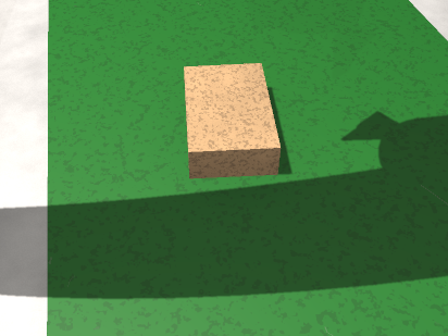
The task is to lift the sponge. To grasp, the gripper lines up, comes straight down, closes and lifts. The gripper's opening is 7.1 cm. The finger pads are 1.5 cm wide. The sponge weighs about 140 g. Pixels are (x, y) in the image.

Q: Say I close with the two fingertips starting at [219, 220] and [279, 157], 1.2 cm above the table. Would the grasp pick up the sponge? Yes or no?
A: No
